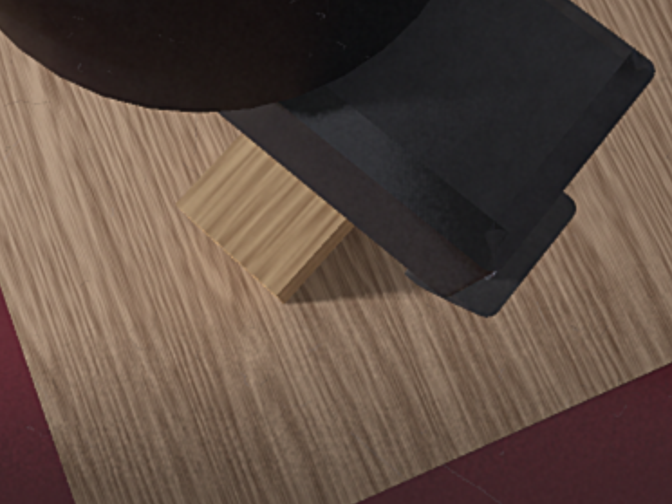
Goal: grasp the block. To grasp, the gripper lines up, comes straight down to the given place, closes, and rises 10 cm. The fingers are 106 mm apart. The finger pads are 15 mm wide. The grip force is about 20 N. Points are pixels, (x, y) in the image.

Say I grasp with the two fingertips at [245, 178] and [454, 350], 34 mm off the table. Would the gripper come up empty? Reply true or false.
true
